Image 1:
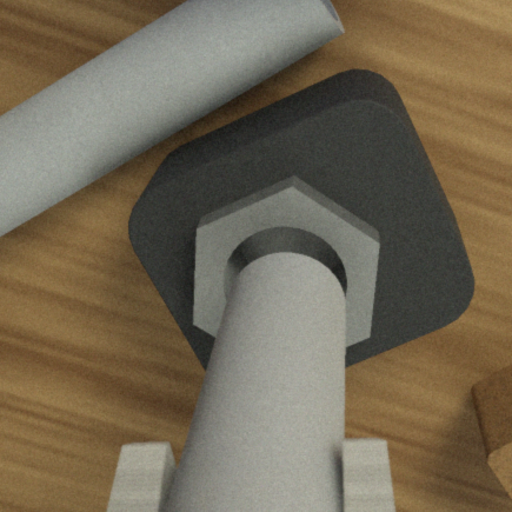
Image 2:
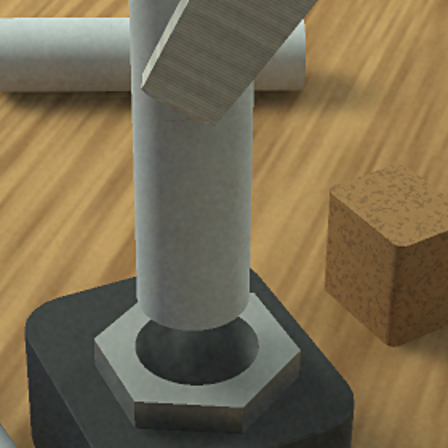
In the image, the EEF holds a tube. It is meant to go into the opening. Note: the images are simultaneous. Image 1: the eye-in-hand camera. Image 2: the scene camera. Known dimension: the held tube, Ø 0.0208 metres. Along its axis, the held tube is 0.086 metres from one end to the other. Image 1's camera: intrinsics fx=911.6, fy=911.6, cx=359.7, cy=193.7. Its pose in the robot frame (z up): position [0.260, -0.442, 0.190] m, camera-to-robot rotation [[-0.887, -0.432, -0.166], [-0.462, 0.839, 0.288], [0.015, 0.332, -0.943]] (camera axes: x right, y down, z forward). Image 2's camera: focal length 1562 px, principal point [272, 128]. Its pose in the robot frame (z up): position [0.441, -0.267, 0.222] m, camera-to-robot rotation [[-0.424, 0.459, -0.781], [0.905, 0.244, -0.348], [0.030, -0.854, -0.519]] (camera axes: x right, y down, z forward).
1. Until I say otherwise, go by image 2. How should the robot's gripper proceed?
Move the tube 1.0 mm nearer to the camera. Then slide it straight in.
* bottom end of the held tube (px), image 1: [286, 306]
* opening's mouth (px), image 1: [285, 284]
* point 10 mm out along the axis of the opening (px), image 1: [281, 308]
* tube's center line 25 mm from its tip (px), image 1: [275, 380]
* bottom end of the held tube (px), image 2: [193, 295]
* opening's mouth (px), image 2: [197, 344]
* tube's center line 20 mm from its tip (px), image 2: [193, 205]
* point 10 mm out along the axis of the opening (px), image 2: [197, 302]
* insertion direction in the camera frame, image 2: [-0.03, 0.85, 0.52]
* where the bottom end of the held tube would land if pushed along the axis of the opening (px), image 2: [193, 341]
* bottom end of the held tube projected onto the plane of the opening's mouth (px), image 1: [290, 280]
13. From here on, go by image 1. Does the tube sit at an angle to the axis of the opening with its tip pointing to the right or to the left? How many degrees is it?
0 degrees
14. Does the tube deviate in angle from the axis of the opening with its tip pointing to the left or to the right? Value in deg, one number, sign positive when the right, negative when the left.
0
